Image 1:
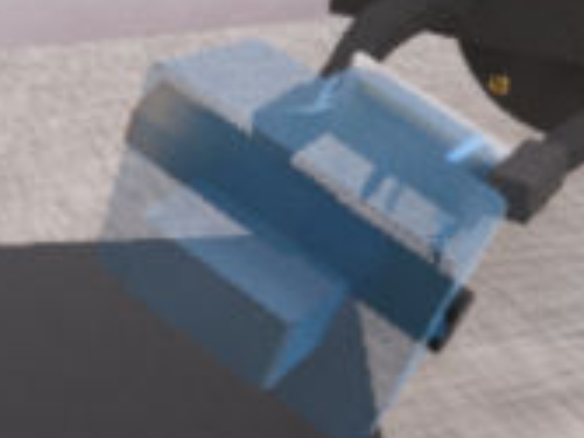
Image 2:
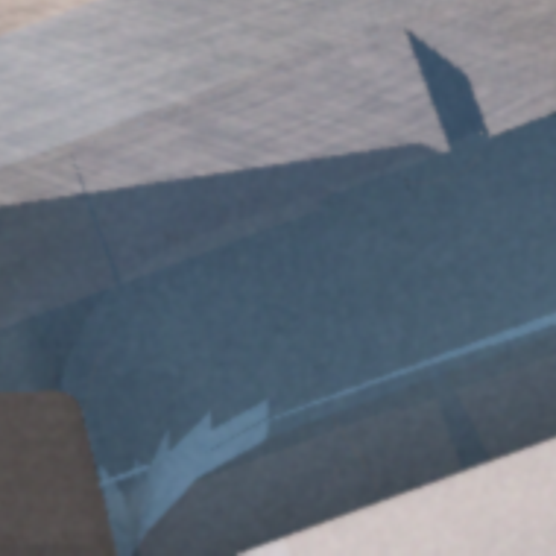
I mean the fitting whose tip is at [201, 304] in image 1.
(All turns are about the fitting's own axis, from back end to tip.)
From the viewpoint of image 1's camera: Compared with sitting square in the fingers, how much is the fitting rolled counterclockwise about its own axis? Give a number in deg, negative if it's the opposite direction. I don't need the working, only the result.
-20
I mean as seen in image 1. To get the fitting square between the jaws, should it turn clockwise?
No
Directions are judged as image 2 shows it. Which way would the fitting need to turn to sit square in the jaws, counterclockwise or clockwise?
Clockwise
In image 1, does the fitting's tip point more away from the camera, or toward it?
Toward
